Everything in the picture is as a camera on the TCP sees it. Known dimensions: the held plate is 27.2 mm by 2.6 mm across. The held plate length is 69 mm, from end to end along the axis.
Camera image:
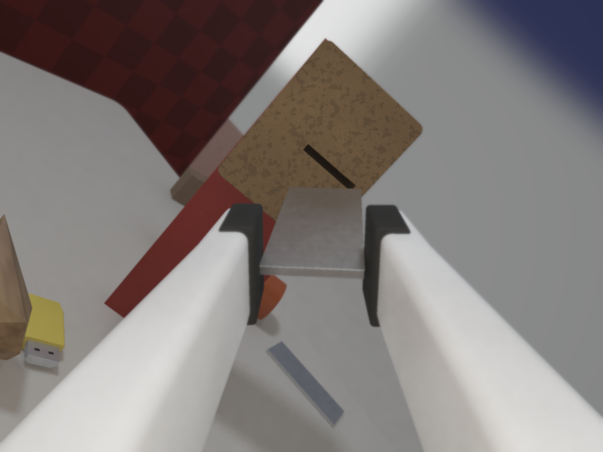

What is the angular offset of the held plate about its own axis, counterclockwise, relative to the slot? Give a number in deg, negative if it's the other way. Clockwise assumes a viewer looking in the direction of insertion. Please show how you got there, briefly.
Across its leading end, its midline runs from (289, 190) to (360, 192)
Matched to the slot, that would run from (298, 167) to (351, 213)
So it's rolled about 41° counterclockwise
Final answer: +41

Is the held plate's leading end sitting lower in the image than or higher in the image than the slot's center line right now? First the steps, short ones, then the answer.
Leading end at (325, 191), slot at (329, 167)
Gap along the axis ≈ 33.5 mm
Pushed straight in, it lands at (323, 173)
Its miss has a component of 5.6 px toward the bottom of the picture
Scale that way ≈ 2.23 px/mm
Offset = 5.6 / 2.23 = 2.5 mm
Final answer: lower

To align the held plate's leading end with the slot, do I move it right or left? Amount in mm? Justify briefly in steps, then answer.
Leading end at (325, 191), slot at (329, 167)
Gap along the axis ≈ 33.5 mm
Pushed straight in, it lands at (323, 173)
Its miss has a component of 6.2 px left
Scale that way ≈ 2.27 px/mm
Offset = 6.2 / 2.27 = 2.7 mm
Final answer: 2.7 mm right

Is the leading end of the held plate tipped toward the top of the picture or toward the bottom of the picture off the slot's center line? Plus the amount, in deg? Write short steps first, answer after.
Leading end at (325, 191)
50 mm back along its center line: (316, 242)
If it were straight, that would be at (328, 231)
The difference has a component of 11.6 px toward the bottom of the picture
At about 3.26 px/mm, that's 11.6 / 3.26 = 3.6 mm
Its back end leans asin(3.6 / 50) = 4° that way, so its leading end points toward the top of the picture
Final answer: 4 degrees up

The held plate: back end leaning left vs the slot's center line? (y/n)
yes

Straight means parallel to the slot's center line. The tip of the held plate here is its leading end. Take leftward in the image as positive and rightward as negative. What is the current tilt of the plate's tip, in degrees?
-4°
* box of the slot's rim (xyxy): [302, 143, 355, 191]
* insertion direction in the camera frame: [0.02, -0.30, 0.95]
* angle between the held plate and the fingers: 6 degrees
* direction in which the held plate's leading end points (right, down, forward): [0.09, -0.36, 0.93]
